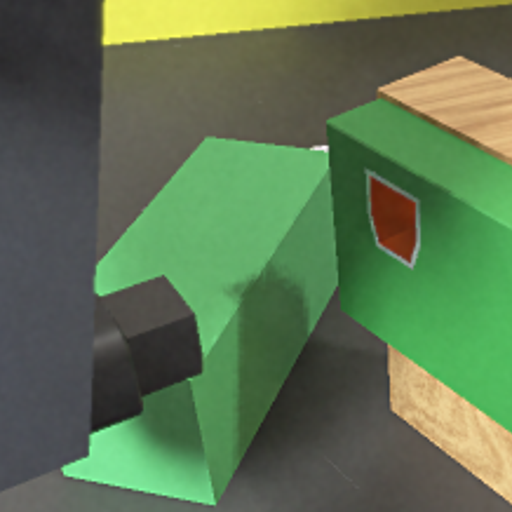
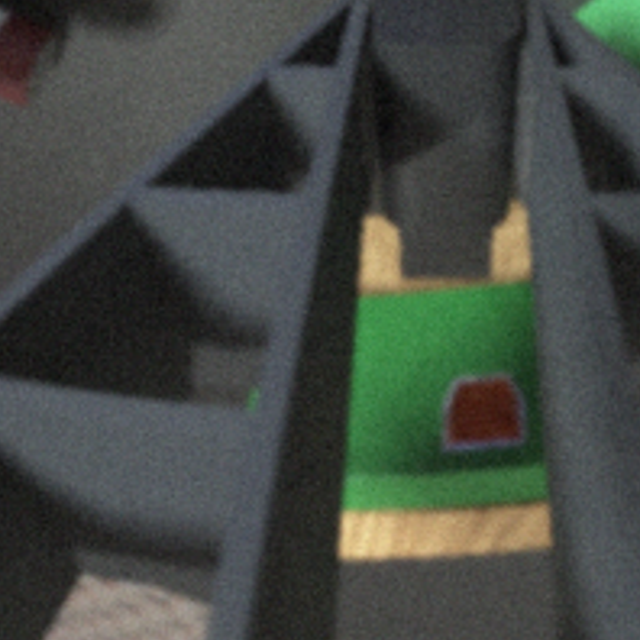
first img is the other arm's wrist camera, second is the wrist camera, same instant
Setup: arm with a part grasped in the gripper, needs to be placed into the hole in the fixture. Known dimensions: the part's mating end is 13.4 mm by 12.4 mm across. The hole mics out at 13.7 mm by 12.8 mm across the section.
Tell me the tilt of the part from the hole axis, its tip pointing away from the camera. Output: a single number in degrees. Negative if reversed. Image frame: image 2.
1.6
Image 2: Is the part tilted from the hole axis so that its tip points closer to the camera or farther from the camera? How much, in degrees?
farther, 1.6°
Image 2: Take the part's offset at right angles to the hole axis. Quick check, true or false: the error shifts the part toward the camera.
False
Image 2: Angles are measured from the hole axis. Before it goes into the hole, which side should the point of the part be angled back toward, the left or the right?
It should be angled back toward the right.
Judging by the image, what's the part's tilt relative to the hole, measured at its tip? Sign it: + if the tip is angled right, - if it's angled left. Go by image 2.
-8.6°
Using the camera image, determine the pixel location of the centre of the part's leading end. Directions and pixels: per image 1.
(186, 327)
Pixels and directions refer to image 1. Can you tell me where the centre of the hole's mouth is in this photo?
(393, 221)
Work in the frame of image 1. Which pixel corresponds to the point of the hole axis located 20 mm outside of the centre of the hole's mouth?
(304, 264)
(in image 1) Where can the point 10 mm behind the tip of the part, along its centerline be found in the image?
(127, 348)
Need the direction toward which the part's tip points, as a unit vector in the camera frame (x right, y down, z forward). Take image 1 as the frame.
[0.85, -0.36, 0.39]
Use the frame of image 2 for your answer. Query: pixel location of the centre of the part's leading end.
(446, 245)
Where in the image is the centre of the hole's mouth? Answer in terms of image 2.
(483, 410)
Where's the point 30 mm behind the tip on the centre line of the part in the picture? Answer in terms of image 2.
(446, 74)
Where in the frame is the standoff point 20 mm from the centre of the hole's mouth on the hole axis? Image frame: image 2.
(468, 347)
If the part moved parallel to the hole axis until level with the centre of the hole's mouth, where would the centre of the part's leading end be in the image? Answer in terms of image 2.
(483, 406)
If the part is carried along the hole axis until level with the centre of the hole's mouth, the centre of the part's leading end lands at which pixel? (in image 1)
(393, 226)
